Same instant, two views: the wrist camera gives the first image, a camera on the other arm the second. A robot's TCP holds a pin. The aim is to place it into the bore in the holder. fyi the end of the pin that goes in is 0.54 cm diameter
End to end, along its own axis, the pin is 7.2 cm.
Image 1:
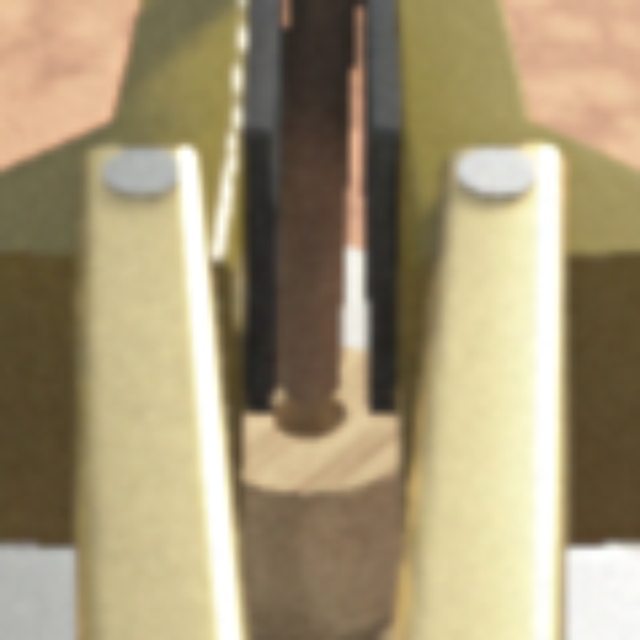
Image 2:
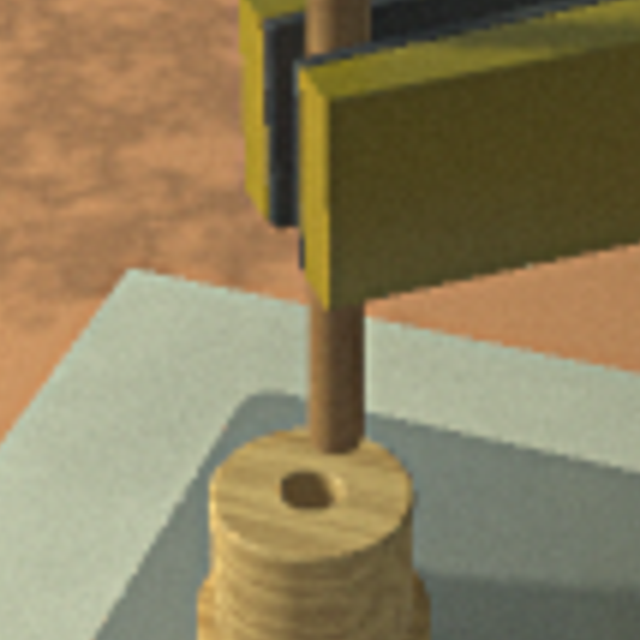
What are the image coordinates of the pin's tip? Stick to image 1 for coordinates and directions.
x=308, y=381

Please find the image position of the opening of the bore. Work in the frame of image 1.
x=307, y=414

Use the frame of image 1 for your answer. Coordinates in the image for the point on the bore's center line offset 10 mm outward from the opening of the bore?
x=307, y=319

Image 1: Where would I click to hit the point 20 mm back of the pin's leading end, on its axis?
x=315, y=181

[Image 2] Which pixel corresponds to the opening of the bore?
x=311, y=490

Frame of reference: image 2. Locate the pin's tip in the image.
x=336, y=438

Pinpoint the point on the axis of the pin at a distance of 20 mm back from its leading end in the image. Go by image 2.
x=337, y=271

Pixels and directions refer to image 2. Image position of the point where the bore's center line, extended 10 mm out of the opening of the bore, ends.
x=310, y=413

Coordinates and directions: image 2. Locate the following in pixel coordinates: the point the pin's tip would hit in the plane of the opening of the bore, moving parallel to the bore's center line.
x=336, y=483

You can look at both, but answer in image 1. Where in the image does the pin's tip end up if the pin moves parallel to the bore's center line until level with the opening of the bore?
x=308, y=435

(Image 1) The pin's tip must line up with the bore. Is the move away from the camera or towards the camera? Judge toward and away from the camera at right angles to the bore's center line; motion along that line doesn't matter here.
Away

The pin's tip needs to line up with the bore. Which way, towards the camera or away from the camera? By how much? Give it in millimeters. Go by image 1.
3 mm away

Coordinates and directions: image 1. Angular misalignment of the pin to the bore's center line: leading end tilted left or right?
Left

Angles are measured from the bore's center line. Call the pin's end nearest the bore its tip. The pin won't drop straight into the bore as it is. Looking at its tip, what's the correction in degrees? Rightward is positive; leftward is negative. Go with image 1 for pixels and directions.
+1.7°

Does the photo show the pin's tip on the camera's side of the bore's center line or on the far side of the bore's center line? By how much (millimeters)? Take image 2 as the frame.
1 mm to the far side
